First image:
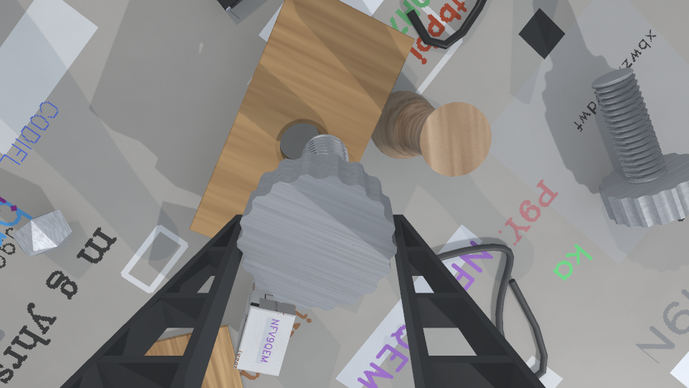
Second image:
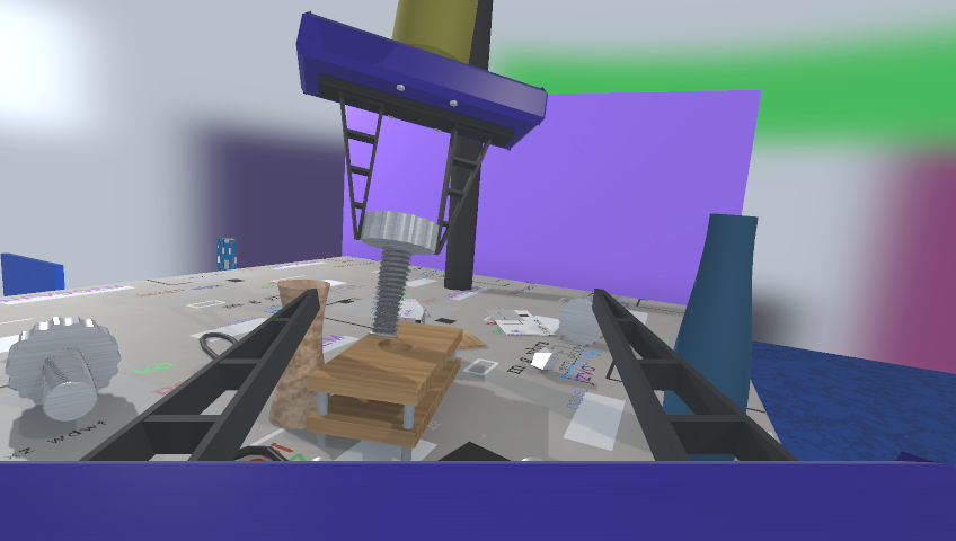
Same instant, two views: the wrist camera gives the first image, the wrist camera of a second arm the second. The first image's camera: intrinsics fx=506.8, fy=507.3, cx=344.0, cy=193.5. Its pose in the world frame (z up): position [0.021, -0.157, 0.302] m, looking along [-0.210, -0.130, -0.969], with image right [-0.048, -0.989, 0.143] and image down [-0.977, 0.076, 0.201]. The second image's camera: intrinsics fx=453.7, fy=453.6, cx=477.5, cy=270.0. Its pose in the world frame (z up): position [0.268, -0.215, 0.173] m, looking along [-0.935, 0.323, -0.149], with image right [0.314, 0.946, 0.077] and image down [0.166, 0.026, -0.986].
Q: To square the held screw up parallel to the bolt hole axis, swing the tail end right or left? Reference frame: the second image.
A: Left

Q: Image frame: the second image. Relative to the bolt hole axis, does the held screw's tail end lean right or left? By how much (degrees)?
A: 6° right

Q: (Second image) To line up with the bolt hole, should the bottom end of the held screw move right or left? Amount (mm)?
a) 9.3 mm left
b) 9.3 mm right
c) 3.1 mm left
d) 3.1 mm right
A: b
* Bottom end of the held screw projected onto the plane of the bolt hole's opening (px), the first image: (324, 153)
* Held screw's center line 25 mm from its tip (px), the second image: (389, 296)
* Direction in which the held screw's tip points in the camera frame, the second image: [-0.14, 0.98, -0.13]
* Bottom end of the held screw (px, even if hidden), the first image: (325, 155)

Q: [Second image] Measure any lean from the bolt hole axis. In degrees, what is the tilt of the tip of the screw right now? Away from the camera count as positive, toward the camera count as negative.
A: -15°

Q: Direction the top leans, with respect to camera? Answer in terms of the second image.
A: Away from the camera.
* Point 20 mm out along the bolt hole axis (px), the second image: (399, 313)
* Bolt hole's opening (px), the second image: (397, 344)

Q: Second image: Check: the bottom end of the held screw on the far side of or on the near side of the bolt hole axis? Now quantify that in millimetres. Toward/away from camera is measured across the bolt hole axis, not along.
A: 2.1 mm to the far side
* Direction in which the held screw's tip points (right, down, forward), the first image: [0.00, -0.44, 0.90]
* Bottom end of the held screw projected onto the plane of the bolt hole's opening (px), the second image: (382, 343)
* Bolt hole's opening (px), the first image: (303, 147)
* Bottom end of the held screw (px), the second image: (383, 335)

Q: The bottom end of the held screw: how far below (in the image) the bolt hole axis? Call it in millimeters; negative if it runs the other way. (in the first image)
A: +3.1

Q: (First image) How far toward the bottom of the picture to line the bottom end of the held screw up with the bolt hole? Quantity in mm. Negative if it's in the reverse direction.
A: -3.1
